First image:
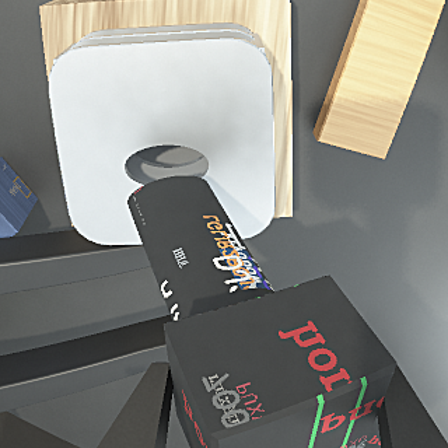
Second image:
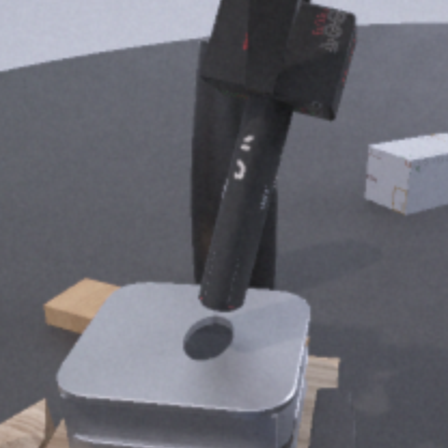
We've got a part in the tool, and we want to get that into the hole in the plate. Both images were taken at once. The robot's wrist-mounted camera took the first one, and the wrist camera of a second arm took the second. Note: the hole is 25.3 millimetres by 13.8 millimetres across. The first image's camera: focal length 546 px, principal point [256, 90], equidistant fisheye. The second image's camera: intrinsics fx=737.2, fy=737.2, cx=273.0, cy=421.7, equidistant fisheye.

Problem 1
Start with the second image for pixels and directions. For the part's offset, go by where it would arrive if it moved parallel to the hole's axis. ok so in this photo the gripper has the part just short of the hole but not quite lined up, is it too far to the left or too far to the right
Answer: too far to the right
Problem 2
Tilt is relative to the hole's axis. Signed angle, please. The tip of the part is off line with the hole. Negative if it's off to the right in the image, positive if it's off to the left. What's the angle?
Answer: 15°
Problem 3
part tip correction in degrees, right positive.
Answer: 15
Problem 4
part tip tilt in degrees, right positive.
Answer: -15
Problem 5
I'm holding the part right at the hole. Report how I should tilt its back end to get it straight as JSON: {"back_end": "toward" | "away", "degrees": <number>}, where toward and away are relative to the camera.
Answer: {"back_end": "toward", "degrees": 16}
